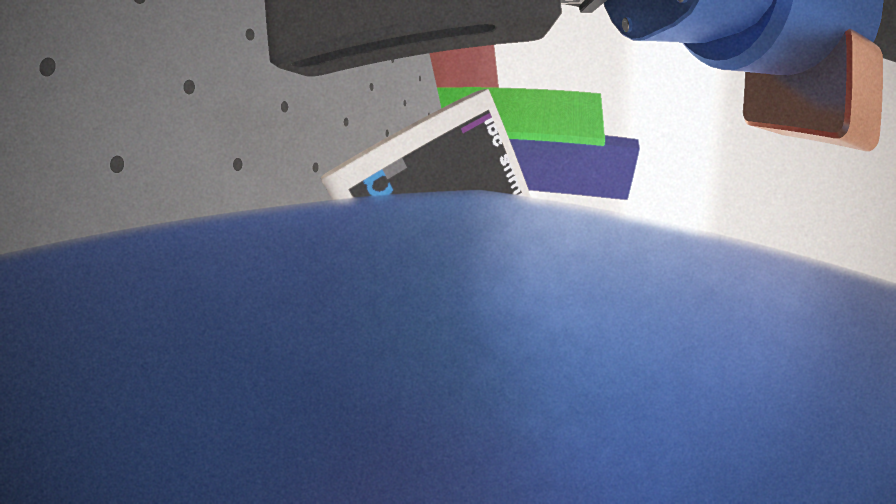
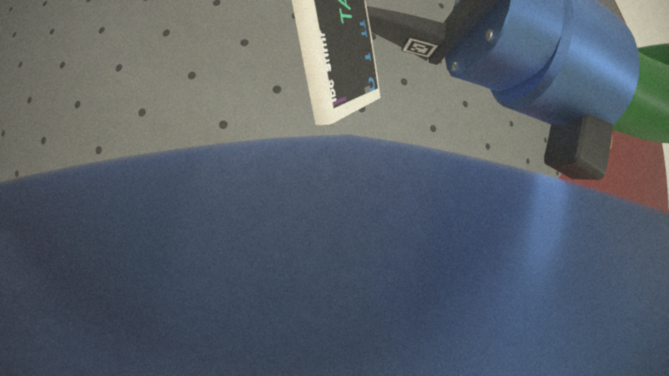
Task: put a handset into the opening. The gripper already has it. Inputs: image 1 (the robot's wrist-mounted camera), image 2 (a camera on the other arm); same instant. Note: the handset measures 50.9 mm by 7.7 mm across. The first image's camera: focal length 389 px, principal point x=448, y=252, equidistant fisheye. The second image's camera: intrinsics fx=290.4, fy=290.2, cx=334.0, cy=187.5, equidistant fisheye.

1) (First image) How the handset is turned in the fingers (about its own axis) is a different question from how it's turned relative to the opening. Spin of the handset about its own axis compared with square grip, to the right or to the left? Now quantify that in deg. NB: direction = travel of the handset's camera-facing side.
right, 36°
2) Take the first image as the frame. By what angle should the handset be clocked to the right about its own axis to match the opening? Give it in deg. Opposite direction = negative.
-31
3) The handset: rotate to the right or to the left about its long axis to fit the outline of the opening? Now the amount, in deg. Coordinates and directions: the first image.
left, 31°
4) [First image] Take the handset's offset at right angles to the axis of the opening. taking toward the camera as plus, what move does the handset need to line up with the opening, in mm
+3.0 mm
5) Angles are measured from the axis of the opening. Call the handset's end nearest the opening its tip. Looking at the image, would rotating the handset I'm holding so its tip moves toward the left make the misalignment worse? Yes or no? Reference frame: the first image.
Yes
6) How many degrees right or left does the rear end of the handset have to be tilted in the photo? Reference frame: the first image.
17° left.
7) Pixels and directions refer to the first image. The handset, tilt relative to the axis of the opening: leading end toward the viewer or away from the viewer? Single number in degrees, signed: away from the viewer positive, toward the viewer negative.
-10
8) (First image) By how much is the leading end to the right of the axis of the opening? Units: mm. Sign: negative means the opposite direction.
1.9
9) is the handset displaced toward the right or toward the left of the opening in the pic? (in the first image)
toward the right
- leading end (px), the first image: x=408, y=127
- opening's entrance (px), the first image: x=389, y=43
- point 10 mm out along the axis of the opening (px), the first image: x=394, y=81
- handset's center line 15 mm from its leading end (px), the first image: x=433, y=178
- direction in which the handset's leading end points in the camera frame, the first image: [-0.40, -0.80, -0.44]
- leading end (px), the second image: x=352, y=108
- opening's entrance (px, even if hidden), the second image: x=357, y=159
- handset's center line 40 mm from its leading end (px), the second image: x=337, y=16
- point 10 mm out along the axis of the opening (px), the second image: x=358, y=136
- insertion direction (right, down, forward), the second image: [-0.05, 0.98, 0.18]
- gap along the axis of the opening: 21.8 mm
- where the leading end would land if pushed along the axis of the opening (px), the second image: x=350, y=159
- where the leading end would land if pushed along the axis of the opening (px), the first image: x=397, y=45
